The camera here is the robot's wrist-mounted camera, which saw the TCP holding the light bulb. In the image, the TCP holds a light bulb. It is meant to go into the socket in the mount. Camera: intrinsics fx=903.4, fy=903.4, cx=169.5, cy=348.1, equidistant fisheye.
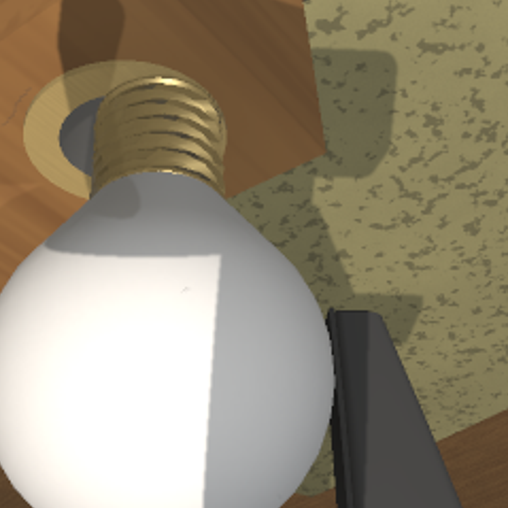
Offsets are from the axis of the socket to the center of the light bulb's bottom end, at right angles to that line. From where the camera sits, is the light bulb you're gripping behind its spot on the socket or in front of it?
In front
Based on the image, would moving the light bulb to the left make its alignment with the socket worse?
No
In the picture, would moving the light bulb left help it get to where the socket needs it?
Yes
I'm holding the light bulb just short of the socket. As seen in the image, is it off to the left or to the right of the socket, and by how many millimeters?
To the right, 4 mm
